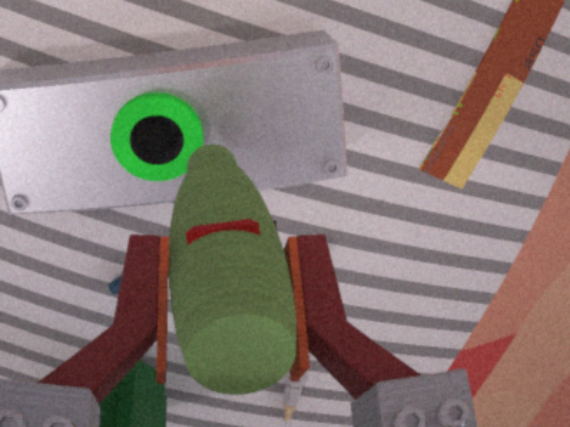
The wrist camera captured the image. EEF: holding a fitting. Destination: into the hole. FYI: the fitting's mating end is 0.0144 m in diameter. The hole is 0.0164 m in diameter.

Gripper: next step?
Swing the fitting's tail end 3° farther from the camera, pivoting on its leading end. Shift the fitting 15.9 mm left and 4.1 mm closer to the camera. Then guide it straight in.
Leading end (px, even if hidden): (211, 166)
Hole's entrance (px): (156, 140)
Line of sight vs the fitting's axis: 22°
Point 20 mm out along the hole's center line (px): (154, 167)
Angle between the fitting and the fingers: 35°
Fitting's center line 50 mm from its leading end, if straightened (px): (224, 262)
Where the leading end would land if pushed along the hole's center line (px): (209, 151)
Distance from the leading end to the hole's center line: 16.4 mm
